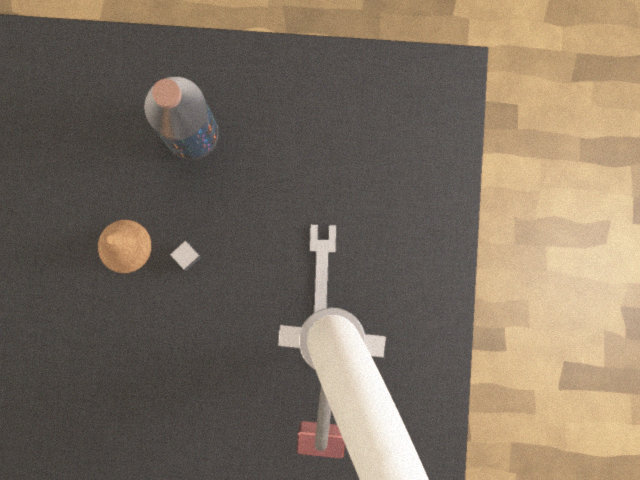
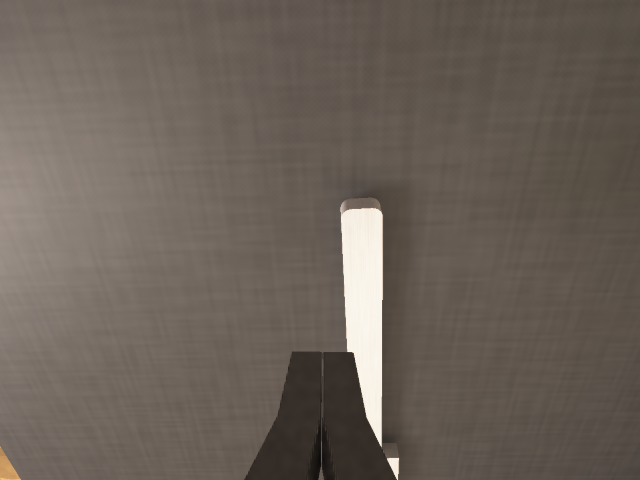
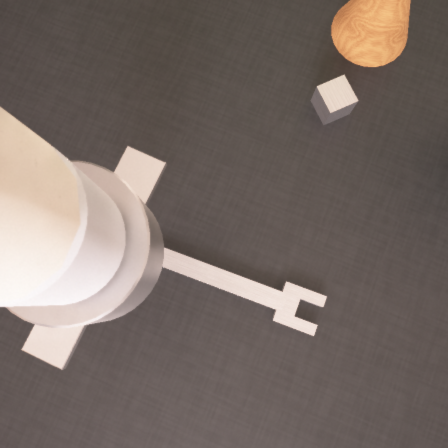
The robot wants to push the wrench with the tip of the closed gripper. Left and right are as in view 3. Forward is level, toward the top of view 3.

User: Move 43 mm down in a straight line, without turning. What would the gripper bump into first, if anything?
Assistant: Nothing
